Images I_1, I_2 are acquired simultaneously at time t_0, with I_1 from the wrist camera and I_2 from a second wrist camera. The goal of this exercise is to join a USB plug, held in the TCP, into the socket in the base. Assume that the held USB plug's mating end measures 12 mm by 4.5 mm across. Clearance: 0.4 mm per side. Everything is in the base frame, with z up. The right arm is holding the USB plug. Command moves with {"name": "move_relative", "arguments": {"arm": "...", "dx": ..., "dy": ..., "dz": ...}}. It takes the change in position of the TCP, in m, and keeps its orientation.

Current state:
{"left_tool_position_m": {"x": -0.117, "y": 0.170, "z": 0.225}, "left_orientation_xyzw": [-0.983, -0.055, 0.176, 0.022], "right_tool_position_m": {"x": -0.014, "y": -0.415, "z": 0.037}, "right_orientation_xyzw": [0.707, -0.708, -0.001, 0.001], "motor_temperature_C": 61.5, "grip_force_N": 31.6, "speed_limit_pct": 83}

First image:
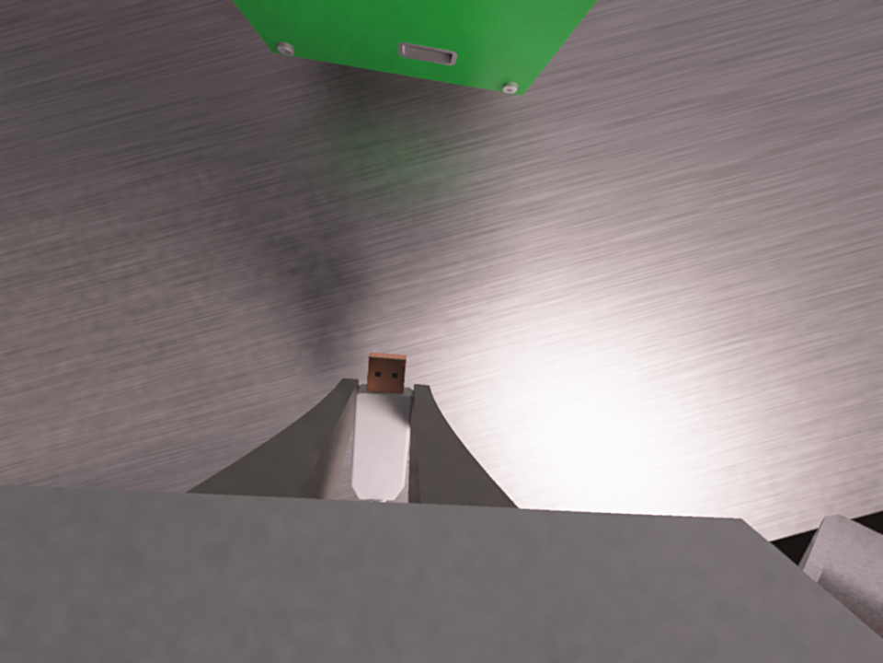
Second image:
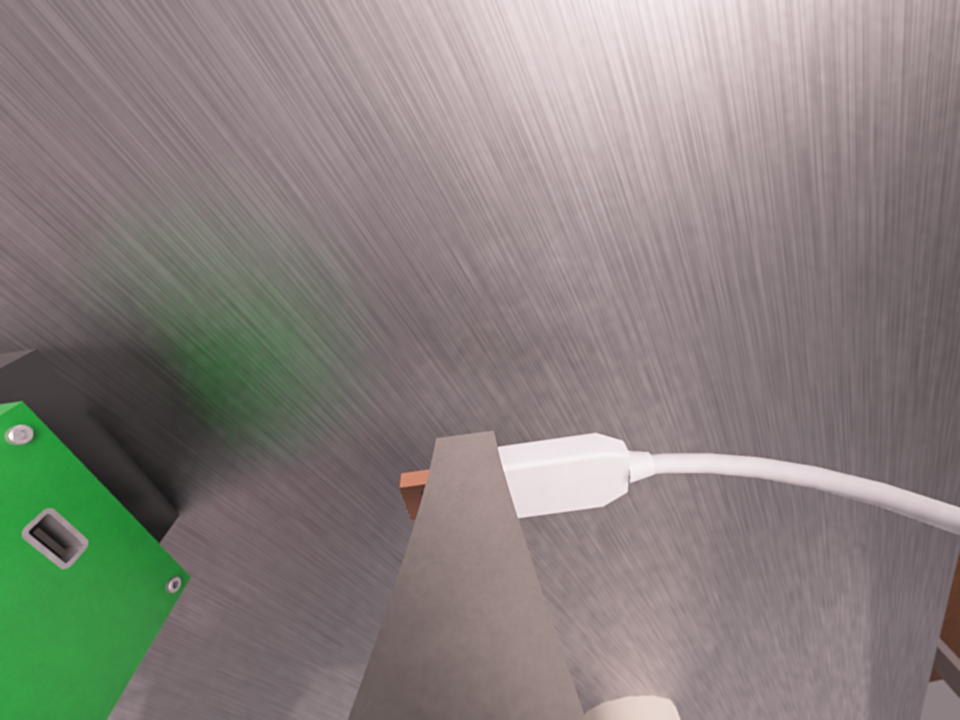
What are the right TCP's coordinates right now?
{"x": -0.014, "y": -0.415, "z": 0.037}
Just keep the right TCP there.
{"name": "move_relative", "arguments": {"arm": "right", "dx": 0.000, "dy": 0.000, "dz": 0.000}}
